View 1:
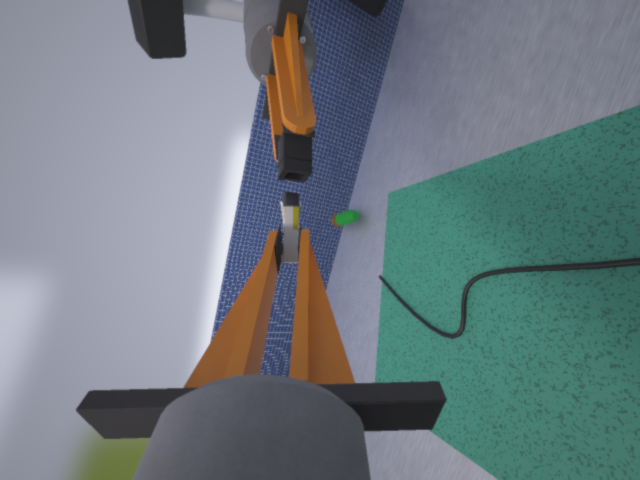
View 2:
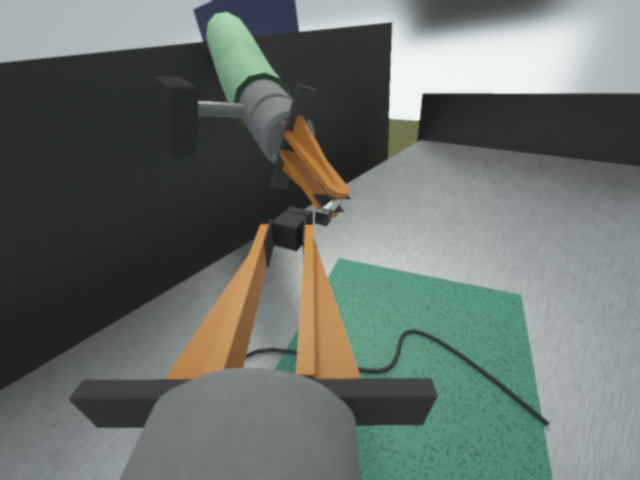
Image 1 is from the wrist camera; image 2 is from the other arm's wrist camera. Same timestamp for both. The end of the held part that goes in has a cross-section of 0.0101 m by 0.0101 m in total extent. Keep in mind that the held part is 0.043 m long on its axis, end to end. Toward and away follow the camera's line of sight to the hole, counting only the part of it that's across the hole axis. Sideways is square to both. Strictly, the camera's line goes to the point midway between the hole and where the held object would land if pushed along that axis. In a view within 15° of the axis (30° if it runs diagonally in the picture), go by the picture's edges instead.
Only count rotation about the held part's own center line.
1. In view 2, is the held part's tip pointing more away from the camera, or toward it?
toward
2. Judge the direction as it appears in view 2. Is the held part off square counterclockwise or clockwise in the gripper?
counterclockwise
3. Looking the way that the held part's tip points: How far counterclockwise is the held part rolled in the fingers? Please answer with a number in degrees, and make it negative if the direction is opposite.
-15
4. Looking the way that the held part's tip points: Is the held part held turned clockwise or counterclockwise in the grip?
clockwise
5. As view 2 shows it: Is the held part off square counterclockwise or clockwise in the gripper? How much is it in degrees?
counterclockwise, 15°
